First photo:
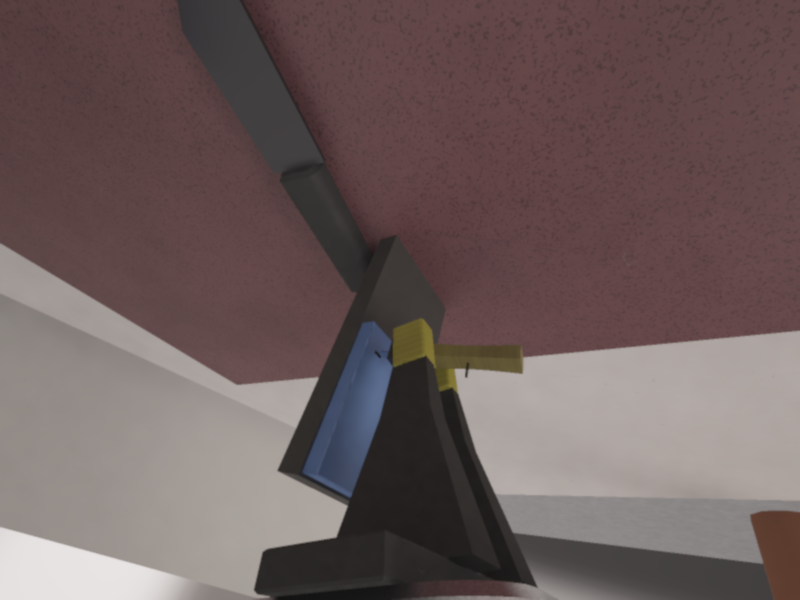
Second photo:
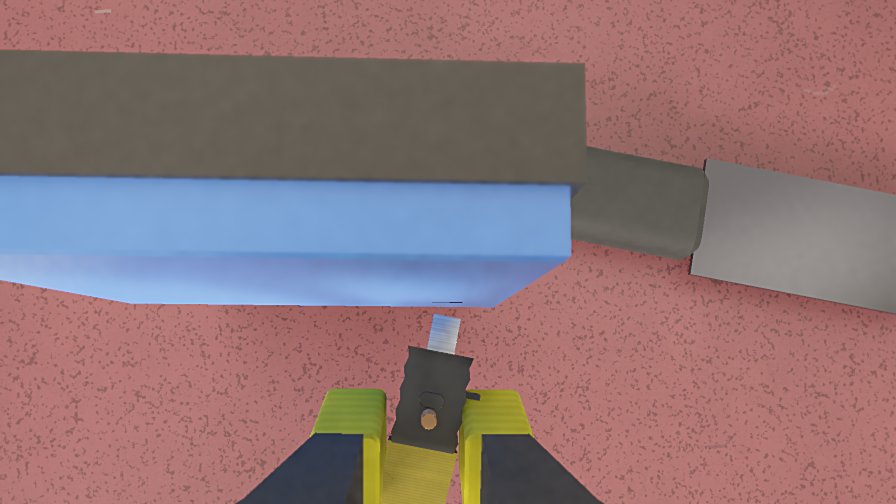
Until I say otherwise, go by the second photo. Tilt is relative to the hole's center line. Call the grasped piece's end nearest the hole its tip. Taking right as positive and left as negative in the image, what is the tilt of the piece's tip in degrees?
10°
